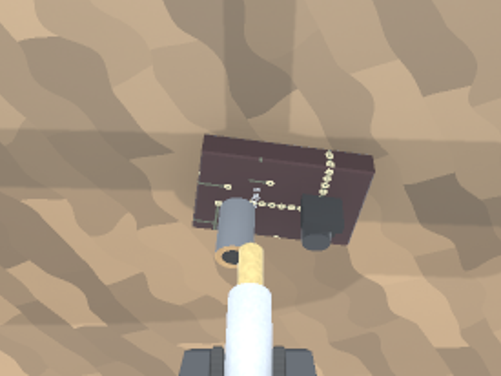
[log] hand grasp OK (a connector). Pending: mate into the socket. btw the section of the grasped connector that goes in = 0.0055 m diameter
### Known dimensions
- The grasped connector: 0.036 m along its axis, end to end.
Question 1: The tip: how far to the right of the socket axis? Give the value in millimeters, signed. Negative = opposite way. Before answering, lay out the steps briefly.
Tip at (251, 248), socket at (233, 257)
Gap along the axis ≈ 0.4 mm
Pushed straight in, it lands at (251, 246)
Its miss has a component of 16.4 px right
Scale that way ≈ 4.36 px/mm
Offset = 16.4 / 4.36 = 3.8 mm
Final answer: 3.8

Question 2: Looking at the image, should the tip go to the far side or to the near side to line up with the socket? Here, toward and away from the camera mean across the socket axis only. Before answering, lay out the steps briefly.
Tip at (251, 248), socket at (233, 257)
Gap along the axis ≈ 0.4 mm
Pushed straight in, it lands at (251, 246)
Its miss has a component of 11.9 px to the near side
Scale that way ≈ 2.56 px/mm
Offset = 11.9 / 2.56 = 4.6 mm
Final answer: Far side

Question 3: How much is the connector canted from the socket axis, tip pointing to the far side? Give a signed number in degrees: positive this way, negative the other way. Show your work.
Tip at (251, 248)
20 mm back along its center line: (248, 344)
If it were straight, that would be at (245, 350)
The difference has a component of 5.2 px to the near side
At about 2.59 px/mm, that's 5.2 / 2.59 = 2.0 mm
Its back end leans asin(2.0 / 20) = 6° that way, so its tip points to the far side
Final answer: 6

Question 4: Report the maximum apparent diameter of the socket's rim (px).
25

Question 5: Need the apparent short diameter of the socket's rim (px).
14

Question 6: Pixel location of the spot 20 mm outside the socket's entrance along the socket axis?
(225, 358)

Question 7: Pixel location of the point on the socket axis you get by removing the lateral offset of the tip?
(233, 258)
